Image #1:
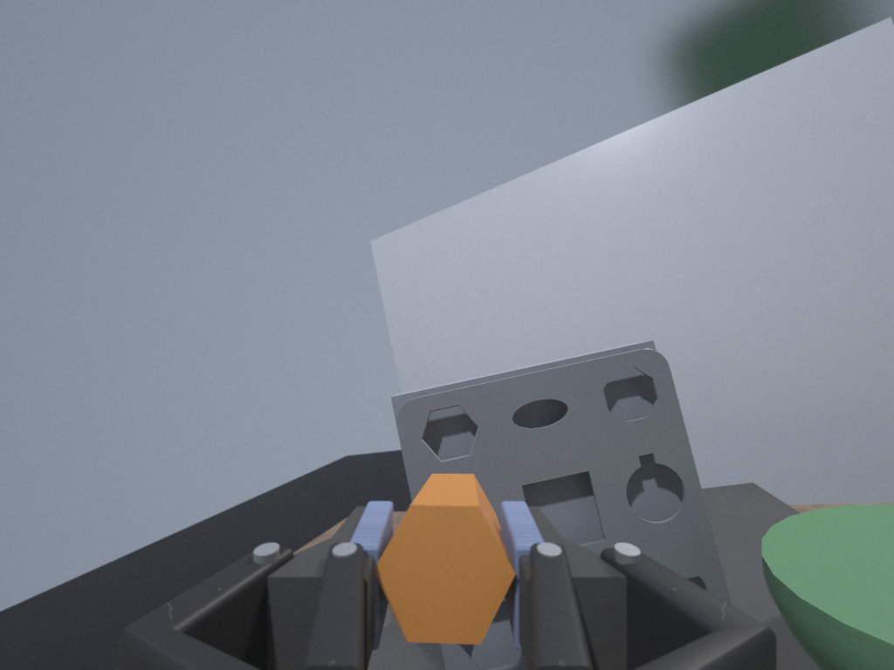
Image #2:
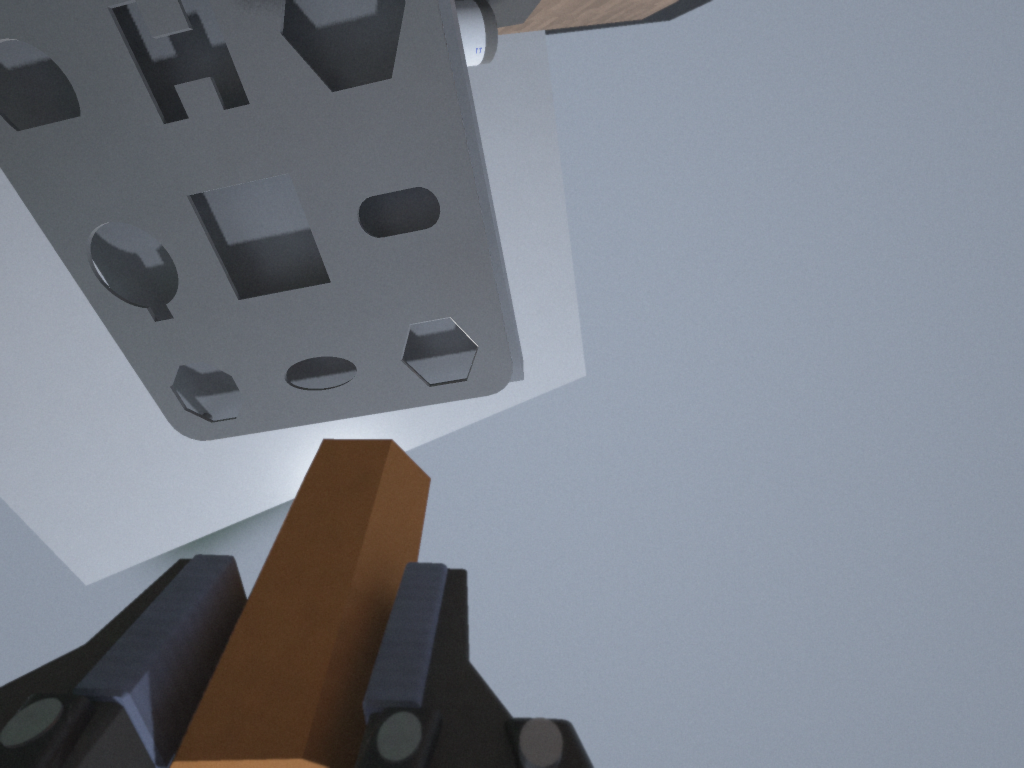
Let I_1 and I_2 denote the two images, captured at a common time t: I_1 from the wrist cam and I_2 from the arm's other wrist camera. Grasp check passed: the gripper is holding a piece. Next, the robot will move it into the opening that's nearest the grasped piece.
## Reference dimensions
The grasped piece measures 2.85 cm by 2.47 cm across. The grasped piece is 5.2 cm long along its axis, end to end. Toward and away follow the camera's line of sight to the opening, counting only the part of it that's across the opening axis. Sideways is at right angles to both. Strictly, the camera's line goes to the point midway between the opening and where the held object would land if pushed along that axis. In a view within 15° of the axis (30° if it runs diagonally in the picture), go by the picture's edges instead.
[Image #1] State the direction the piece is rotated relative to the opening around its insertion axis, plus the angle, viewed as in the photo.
clockwise, 12°
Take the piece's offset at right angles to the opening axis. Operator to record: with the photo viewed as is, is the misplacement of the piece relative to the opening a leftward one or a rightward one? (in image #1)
Rightward
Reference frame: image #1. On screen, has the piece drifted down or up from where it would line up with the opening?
Down
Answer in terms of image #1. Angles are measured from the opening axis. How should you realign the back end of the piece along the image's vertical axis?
Tilt it down
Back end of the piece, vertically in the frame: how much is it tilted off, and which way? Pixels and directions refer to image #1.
9°, up
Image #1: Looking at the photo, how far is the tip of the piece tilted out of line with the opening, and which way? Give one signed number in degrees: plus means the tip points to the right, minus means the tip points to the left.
2°
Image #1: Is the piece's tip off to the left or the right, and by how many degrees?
The right, 2°
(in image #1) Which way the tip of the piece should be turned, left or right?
It should be turned to the left.
